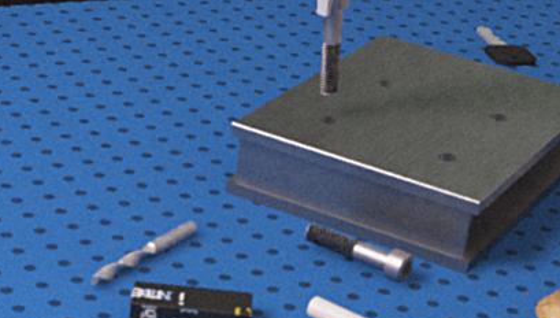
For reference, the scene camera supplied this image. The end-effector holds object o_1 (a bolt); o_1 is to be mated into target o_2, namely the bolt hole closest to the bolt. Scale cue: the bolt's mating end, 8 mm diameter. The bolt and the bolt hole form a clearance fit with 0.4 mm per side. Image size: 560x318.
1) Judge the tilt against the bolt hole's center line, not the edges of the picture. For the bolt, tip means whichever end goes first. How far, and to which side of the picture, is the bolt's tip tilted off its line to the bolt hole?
3° to the right
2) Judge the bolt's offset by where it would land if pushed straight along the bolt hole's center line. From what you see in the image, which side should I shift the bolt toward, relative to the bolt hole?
The right
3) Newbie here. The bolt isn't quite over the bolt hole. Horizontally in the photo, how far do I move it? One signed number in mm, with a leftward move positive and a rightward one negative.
-1.9 mm
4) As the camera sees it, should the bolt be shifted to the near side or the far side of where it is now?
the near side
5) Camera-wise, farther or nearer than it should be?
Farther
